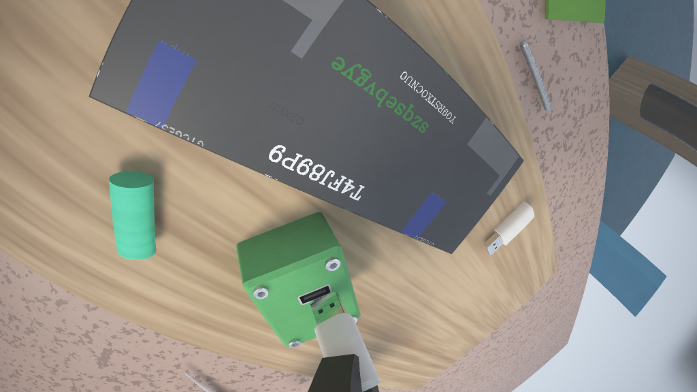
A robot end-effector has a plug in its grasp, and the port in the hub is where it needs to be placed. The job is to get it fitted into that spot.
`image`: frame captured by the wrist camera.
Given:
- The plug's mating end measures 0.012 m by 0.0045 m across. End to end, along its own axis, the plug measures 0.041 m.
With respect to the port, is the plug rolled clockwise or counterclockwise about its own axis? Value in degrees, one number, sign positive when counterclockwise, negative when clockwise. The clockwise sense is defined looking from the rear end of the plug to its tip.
15
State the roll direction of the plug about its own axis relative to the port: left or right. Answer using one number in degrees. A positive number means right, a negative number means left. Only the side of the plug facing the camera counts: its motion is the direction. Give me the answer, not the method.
-15
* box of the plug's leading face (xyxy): [309, 290, 339, 308]
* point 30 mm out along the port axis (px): [341, 356]
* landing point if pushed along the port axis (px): [323, 296]
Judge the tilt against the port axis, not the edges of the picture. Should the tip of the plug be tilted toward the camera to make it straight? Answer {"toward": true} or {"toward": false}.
{"toward": false}
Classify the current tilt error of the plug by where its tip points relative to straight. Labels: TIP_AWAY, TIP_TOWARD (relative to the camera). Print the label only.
TIP_TOWARD
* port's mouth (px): [315, 294]
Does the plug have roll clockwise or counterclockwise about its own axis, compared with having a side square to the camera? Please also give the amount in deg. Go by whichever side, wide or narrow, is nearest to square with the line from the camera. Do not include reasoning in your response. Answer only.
16° counterclockwise
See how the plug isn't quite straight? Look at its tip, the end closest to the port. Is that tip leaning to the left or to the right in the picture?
Right
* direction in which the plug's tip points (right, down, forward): [-0.33, -0.57, 0.75]
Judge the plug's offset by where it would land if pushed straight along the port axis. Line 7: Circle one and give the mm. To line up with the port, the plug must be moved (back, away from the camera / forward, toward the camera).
Forward, toward the camera, 3 mm
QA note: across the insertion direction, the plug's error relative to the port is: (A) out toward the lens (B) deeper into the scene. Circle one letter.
B
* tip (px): [324, 299]
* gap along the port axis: 2 mm
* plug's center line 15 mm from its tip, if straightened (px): [337, 328]
